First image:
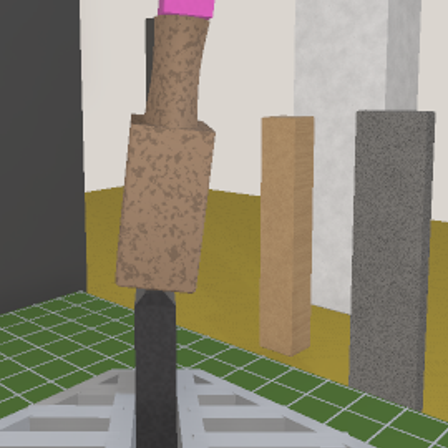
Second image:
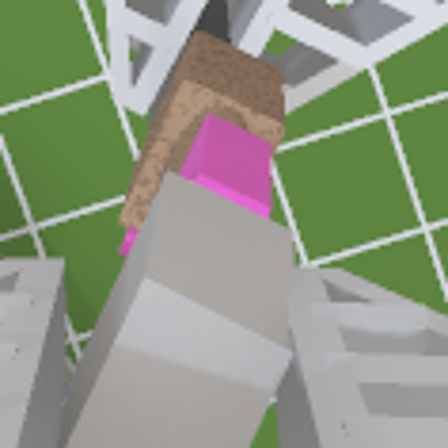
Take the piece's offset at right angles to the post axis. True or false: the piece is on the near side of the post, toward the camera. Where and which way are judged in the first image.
True
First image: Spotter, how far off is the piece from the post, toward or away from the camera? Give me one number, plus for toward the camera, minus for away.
+4.5 mm
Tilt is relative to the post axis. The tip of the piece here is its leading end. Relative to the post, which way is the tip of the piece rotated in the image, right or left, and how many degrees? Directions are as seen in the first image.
Left, 6.7 degrees
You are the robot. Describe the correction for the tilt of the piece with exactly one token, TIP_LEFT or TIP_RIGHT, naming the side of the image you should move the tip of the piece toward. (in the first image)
TIP_RIGHT
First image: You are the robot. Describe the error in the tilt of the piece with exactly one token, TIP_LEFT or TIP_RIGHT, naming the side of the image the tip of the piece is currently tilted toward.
TIP_LEFT
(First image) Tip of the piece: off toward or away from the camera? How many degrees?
Away, 5.0°
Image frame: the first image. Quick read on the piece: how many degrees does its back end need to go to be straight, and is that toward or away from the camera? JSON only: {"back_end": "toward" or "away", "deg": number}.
{"back_end": "away", "deg": 5.0}
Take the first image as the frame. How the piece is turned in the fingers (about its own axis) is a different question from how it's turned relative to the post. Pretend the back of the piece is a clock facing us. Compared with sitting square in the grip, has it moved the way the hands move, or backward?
It has moved the way the hands move, 24.0°.
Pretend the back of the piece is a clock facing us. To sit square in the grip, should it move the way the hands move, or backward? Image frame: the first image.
It should move backward, 24.0°.
